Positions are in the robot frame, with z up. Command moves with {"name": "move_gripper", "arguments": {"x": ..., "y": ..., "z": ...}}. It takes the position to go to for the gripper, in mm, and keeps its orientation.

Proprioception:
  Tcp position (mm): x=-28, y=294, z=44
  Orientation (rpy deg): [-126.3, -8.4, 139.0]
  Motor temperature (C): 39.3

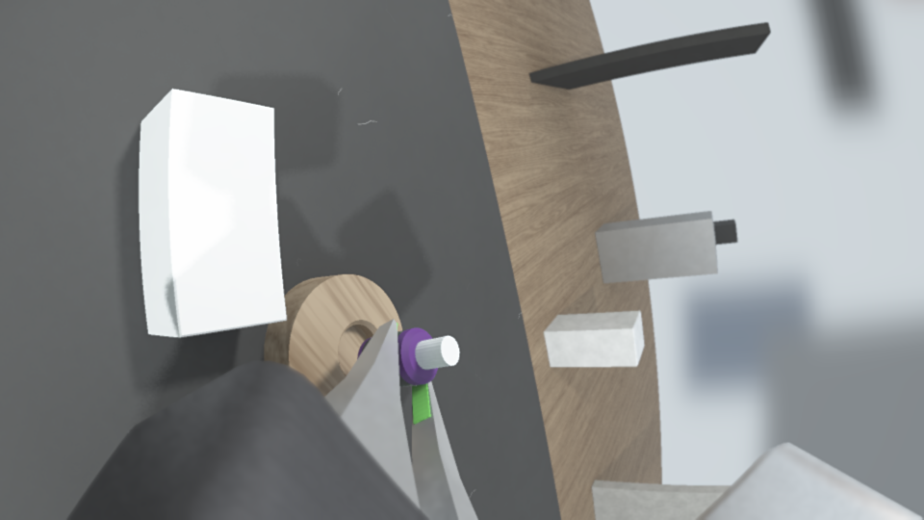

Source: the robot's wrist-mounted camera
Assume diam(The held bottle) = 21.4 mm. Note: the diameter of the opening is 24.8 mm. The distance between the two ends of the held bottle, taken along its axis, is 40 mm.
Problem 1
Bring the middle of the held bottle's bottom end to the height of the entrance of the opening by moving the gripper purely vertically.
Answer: {"name": "move_gripper", "arguments": {"x": -28, "y": 294, "z": 30}}
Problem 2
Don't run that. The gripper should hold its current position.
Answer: {"name": "move_gripper", "arguments": {"x": -28, "y": 294, "z": 44}}
